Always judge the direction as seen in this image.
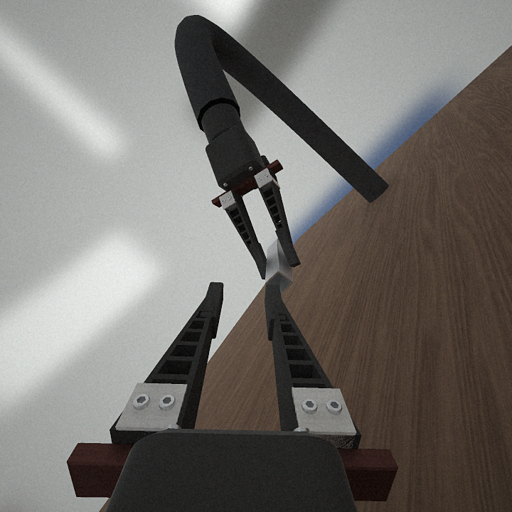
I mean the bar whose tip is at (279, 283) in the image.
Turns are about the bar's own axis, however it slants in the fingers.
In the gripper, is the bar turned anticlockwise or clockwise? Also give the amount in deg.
Anticlockwise, 19°
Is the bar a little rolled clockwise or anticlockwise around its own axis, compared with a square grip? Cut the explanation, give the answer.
Anticlockwise
